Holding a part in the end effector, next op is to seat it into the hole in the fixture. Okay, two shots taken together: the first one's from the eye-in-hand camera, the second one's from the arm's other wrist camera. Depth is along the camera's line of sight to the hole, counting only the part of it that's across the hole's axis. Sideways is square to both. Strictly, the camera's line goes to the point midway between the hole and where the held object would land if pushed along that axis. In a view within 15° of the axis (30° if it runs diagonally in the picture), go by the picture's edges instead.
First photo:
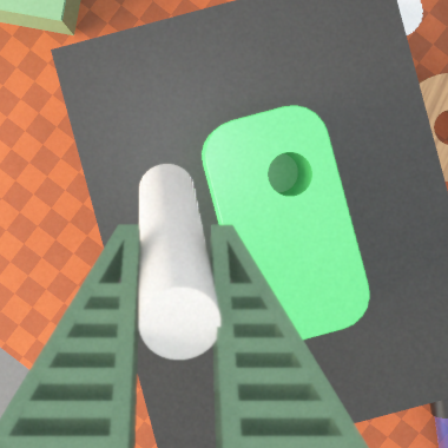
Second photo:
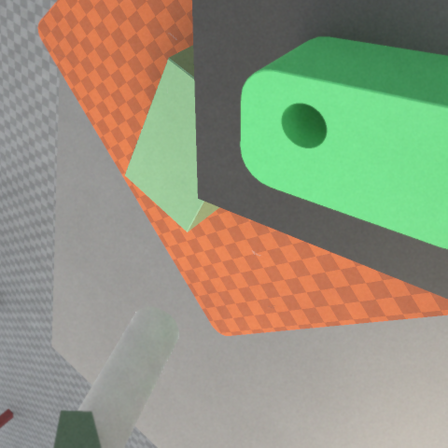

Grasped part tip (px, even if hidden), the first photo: (166, 188)
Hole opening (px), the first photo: (290, 174)
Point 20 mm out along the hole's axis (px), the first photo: (302, 175)
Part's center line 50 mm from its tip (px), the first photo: (178, 309)
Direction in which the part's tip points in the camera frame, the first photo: [-0.04, -0.31, 0.95]
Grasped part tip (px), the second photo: (157, 323)
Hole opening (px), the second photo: (303, 125)
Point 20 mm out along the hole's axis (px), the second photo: (256, 160)
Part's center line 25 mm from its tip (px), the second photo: (110, 410)
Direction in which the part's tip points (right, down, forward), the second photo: [0.48, -0.52, 0.71]
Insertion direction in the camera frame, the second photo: [0.72, -0.42, 0.55]
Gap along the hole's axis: 49 mm
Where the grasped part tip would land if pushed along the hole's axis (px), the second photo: (274, 223)
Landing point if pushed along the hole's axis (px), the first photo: (168, 181)
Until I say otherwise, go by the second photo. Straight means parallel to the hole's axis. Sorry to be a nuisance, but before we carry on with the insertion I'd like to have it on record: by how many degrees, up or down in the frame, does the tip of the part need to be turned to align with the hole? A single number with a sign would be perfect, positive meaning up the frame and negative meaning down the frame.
-15.3°
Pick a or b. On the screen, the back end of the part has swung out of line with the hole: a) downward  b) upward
a
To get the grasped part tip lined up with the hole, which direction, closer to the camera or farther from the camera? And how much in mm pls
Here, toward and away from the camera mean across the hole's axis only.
Closer, 29 mm
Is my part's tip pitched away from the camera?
Yes.
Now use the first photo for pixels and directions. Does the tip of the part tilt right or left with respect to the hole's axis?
Left
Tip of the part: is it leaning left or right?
Left.
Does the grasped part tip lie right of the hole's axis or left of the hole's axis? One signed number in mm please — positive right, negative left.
-32
